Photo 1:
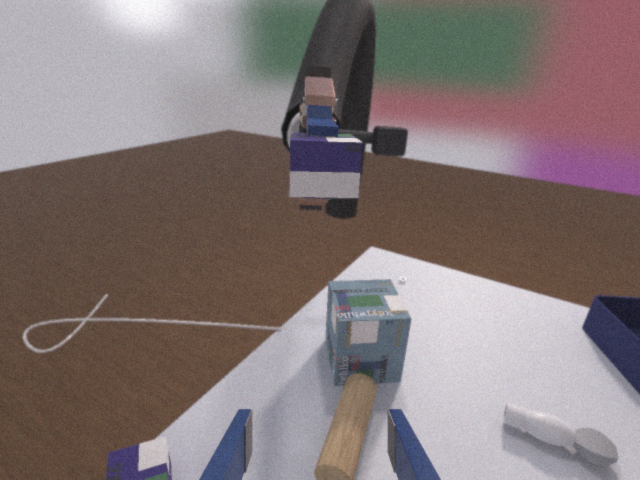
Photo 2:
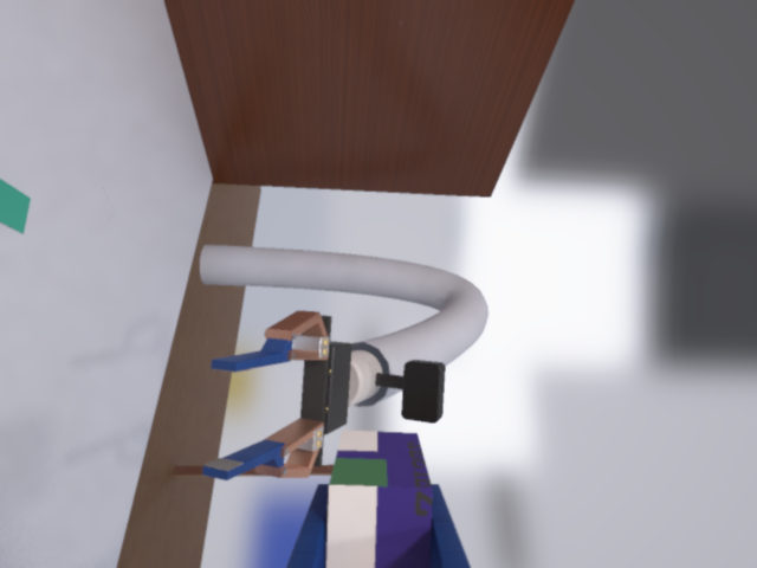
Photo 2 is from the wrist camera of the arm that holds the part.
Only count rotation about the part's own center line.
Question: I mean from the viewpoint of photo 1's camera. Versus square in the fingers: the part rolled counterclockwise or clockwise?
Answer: counterclockwise
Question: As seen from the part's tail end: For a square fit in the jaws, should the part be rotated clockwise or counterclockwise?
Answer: counterclockwise
